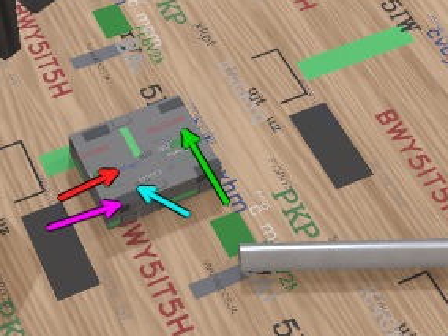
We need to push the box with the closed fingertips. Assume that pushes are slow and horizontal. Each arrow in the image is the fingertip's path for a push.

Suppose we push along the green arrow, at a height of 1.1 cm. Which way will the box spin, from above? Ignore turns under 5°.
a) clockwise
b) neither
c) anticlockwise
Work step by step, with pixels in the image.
The push goes from (226, 202) to (185, 132).
In the image, it goes mostly up.
The center of mass is at (144, 160).
The push's line passes right of the center of mass.
Pushing up, right of the center of mass, turns it counterclockwise.
Answer: c
